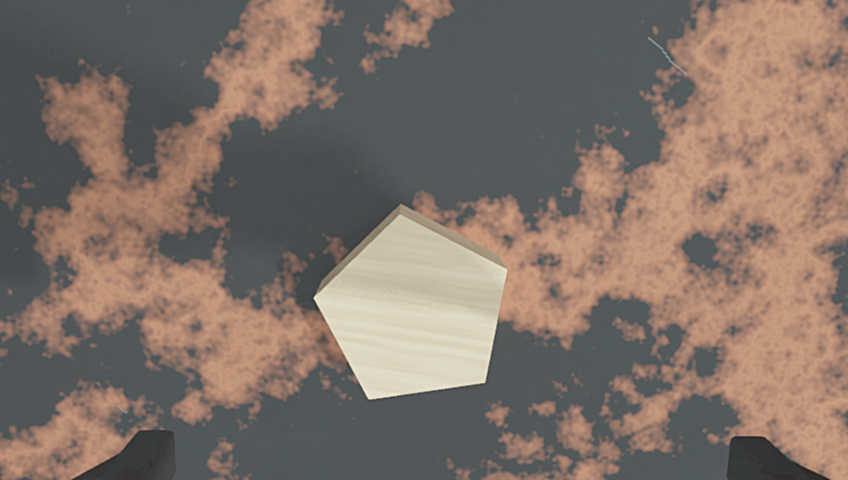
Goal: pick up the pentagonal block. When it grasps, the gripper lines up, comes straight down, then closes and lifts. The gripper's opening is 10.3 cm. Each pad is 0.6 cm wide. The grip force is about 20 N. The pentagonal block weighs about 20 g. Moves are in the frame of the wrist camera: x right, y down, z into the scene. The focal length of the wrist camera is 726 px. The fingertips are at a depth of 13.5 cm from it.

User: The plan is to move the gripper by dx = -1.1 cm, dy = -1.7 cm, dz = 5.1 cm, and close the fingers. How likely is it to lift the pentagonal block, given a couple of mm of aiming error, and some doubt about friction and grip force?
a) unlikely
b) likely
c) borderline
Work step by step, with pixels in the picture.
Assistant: Open fingertips: (203, 325) and (604, 330)
Their height above the table: 2.4 cm
Way in: clear.
Between the pads: nothing. They close 0.5 cm short of it.
Answer: a

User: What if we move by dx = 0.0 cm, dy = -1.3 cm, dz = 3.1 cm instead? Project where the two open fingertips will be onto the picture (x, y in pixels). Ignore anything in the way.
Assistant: (223, 353) and (670, 359)

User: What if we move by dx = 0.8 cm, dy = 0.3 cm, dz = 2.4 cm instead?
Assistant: (251, 433) and (717, 438)

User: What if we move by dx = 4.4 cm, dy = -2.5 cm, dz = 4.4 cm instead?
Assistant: (416, 296) and (828, 302)

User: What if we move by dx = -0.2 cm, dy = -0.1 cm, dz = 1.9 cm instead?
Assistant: (195, 422) and (680, 427)

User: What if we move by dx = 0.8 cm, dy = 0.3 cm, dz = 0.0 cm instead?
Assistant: (219, 467) and (769, 472)
